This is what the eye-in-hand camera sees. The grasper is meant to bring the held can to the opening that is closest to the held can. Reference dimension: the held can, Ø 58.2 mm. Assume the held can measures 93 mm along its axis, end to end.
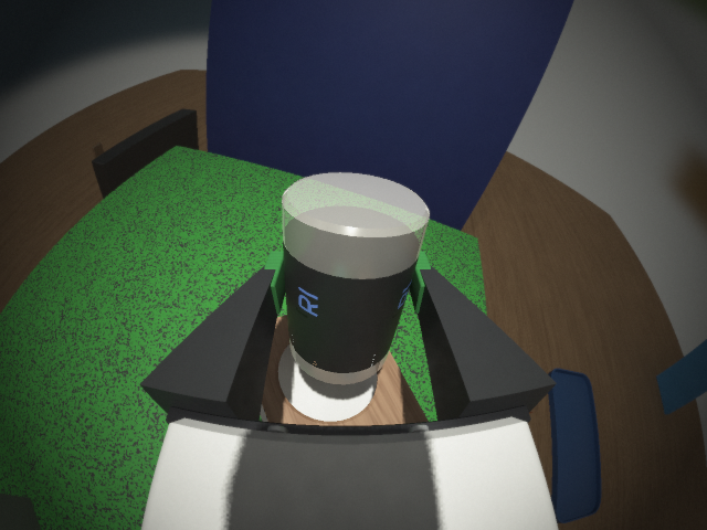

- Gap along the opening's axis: 14.1 mm
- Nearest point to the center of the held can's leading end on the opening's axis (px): (332, 363)
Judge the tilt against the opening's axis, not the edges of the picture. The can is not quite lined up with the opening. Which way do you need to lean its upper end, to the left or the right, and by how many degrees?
To the right, 10°
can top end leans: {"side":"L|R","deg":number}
{"side":"L","deg":10}
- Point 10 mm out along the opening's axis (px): (331, 366)
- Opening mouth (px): (329, 371)
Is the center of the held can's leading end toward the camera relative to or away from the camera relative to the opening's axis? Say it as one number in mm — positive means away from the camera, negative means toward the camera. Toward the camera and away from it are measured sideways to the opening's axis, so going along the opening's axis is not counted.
+13.7
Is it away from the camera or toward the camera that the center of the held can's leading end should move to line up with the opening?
Toward
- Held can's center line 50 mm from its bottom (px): (347, 278)
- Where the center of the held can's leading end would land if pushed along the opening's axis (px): (335, 353)
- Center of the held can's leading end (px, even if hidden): (339, 343)
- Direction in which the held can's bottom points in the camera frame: [-0.11, 0.80, 0.59]
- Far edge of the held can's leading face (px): (353, 313)
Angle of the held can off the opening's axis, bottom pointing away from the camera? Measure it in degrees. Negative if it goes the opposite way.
-9
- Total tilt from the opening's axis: 13°
